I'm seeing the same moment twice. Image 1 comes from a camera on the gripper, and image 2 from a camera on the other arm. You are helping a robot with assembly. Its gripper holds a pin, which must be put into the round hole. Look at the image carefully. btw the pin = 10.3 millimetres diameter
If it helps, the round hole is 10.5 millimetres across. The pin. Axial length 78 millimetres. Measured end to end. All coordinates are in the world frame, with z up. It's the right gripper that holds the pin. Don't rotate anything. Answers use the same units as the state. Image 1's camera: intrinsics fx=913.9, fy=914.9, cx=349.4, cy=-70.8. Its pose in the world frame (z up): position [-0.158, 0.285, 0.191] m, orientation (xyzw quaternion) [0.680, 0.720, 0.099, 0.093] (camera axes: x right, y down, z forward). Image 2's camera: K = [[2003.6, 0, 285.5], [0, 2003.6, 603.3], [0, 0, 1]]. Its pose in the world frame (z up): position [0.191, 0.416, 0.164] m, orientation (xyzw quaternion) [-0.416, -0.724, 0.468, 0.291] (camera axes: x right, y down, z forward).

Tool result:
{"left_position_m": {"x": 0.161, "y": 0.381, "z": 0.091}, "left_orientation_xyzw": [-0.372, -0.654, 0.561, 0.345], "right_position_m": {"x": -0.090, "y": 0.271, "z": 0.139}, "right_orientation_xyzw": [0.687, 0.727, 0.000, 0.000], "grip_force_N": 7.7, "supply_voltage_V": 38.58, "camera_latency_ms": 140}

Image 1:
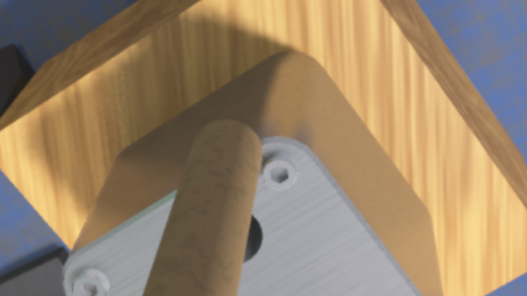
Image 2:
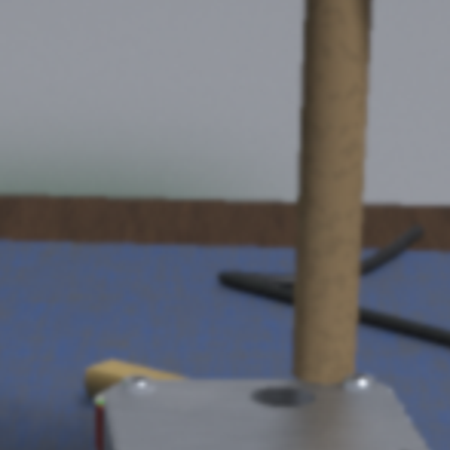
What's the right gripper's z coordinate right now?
0.139

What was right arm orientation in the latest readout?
[0.687, 0.727, 0.000, 0.000]

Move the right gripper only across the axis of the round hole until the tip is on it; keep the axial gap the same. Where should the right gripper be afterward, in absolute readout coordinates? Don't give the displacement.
{"x": -0.076, "y": 0.271, "z": 0.139}

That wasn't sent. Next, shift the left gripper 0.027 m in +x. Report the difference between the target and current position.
{"x": 0.027, "y": 0.000, "z": 0.000}
